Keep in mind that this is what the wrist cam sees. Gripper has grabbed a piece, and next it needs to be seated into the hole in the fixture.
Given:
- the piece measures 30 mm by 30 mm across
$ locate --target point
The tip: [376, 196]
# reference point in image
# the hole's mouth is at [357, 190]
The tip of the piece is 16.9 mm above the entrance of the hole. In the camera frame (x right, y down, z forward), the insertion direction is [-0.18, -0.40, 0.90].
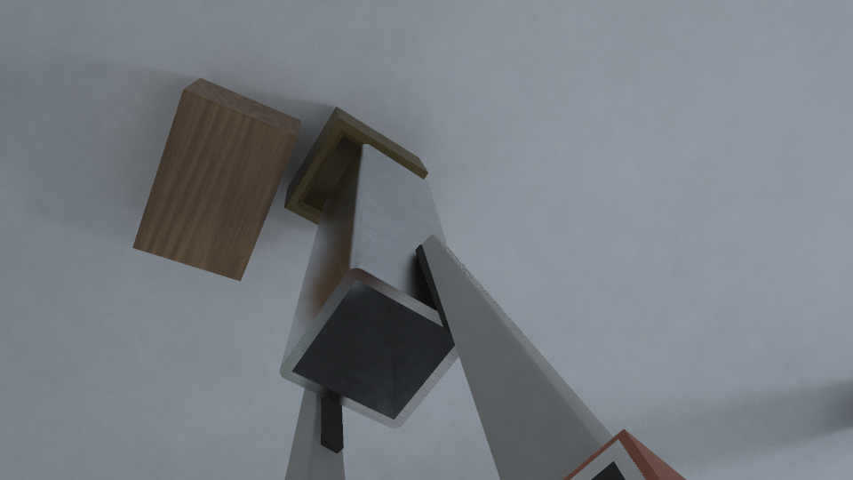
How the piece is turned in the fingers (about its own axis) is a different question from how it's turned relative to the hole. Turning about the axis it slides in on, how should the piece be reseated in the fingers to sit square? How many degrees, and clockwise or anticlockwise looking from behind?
9.8 degrees clockwise
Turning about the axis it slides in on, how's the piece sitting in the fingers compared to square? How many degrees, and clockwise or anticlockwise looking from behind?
9.8 degrees anticlockwise
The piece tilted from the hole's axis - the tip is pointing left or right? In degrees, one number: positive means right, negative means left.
+5.6
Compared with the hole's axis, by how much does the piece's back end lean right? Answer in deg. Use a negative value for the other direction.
-5.6
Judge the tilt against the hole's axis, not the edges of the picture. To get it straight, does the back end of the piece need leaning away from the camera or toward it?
Away from the camera
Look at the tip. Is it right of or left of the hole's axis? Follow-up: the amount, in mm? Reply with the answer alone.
7 mm right
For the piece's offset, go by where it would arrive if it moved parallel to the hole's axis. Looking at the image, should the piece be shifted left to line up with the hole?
Yes
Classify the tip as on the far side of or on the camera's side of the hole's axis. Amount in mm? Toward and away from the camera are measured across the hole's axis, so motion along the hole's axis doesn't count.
2 mm to the camera's side
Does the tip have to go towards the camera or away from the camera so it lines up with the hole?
away
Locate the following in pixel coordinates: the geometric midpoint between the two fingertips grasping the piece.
[376, 299]
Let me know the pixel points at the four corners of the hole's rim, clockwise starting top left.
[343, 136], [411, 177], [370, 239], [302, 203]
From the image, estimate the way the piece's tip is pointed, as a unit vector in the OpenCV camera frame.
[-0.08, -0.40, 0.91]
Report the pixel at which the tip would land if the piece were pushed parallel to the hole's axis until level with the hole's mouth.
[372, 182]
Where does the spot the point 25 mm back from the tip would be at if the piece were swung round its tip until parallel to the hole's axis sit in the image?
[384, 221]
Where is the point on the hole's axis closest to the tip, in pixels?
[360, 204]
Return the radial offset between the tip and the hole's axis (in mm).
7
